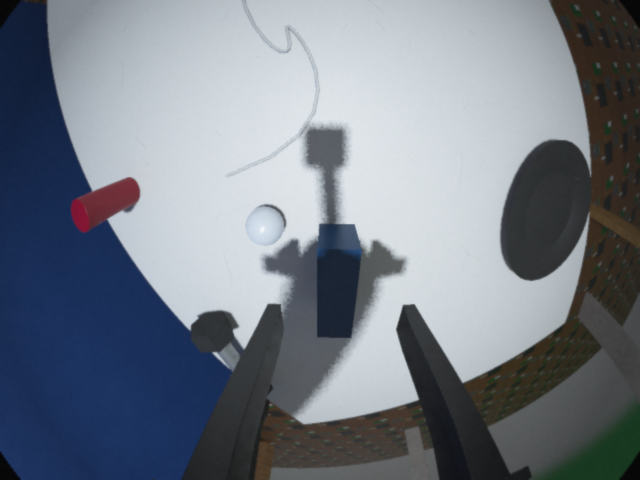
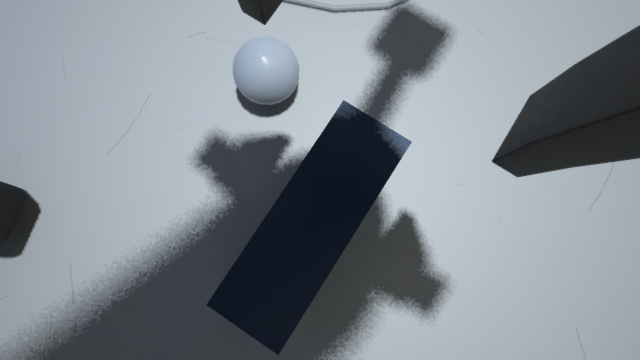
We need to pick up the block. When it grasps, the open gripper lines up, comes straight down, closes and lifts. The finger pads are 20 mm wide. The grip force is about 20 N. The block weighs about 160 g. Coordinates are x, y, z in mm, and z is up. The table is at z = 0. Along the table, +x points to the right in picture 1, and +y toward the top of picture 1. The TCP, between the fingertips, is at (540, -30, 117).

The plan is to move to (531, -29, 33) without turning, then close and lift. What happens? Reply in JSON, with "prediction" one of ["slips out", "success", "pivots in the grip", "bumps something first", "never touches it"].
{"prediction": "success"}
